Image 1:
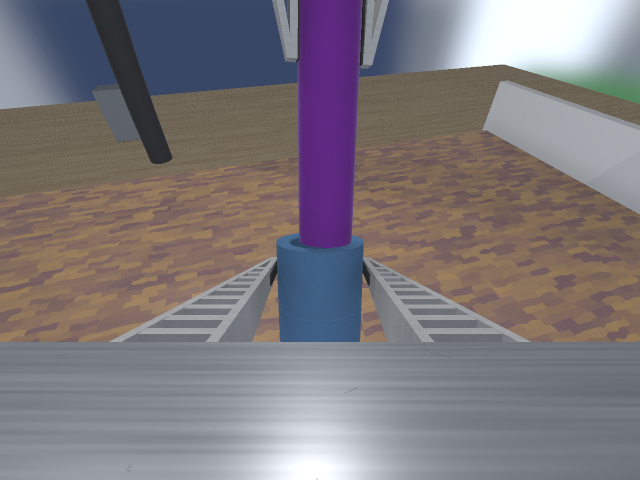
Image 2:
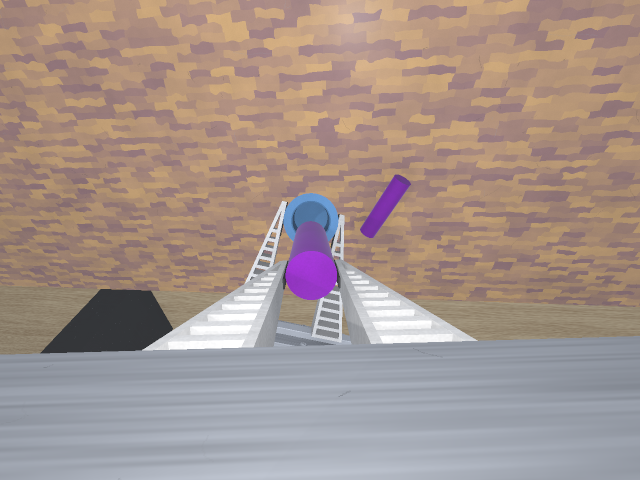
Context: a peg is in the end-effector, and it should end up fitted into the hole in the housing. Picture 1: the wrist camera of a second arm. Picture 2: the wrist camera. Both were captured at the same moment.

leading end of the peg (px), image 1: (325, 239)
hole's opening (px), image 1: (320, 240)
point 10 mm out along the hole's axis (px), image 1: (320, 221)
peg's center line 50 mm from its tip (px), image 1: (327, 126)
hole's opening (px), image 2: (311, 220)
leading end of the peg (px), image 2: (310, 236)
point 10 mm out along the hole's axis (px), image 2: (311, 222)
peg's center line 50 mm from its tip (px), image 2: (311, 251)
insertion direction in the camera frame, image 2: [-0.03, -0.16, 0.99]
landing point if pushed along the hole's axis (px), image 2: (310, 235)
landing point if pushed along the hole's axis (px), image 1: (325, 246)
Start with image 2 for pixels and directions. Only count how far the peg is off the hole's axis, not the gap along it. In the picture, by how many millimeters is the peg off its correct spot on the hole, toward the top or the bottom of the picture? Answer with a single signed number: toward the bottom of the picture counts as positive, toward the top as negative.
+12.2 mm
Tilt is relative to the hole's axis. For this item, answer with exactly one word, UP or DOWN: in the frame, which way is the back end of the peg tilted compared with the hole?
DOWN
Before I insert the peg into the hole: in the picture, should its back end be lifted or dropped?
Lifted
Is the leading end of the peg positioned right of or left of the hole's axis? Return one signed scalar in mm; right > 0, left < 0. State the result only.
-0.3
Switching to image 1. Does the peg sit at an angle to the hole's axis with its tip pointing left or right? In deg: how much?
left, 1°
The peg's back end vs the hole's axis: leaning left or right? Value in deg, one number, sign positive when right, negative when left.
1
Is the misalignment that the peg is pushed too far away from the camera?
No
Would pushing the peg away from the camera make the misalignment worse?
No
